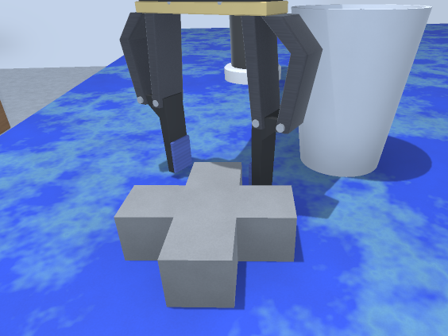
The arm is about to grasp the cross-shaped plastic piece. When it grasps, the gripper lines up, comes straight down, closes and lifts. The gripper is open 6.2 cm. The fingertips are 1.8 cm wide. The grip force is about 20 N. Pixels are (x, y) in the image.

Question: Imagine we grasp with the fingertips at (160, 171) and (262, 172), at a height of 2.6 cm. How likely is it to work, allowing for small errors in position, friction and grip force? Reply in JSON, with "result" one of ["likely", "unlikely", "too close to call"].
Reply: {"result": "too close to call"}
